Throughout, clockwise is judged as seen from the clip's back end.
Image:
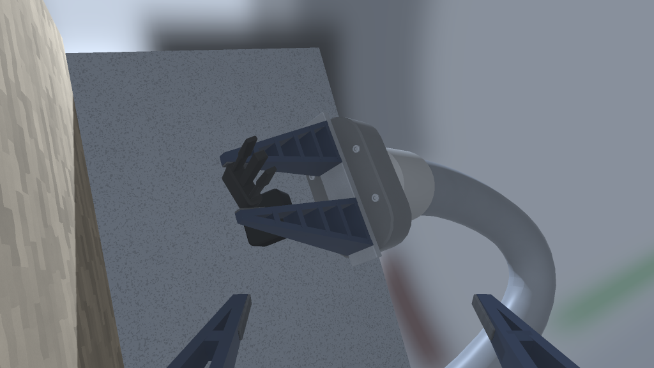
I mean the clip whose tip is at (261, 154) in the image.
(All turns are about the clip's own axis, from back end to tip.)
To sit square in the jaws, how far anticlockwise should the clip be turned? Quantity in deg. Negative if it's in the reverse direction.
16

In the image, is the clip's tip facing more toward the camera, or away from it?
toward

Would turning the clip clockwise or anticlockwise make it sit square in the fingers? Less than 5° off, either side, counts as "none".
anticlockwise
